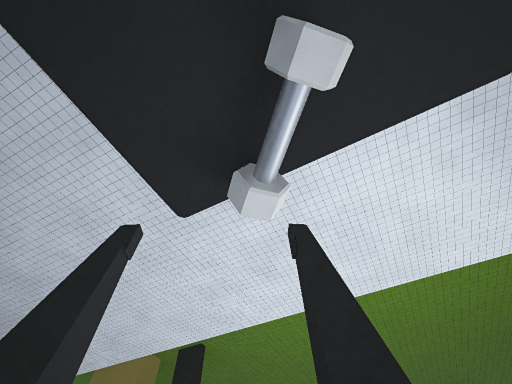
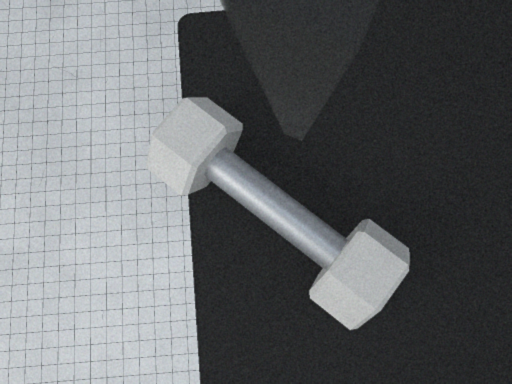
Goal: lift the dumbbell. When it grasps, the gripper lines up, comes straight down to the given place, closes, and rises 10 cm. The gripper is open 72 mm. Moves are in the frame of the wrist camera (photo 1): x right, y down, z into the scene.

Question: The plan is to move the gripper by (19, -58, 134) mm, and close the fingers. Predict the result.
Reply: It swings in the fingers, since they grip too far from its center of mass.

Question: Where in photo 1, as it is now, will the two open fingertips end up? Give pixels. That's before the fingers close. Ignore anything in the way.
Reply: (220, 153) and (289, 153)

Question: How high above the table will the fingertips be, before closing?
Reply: 18 mm
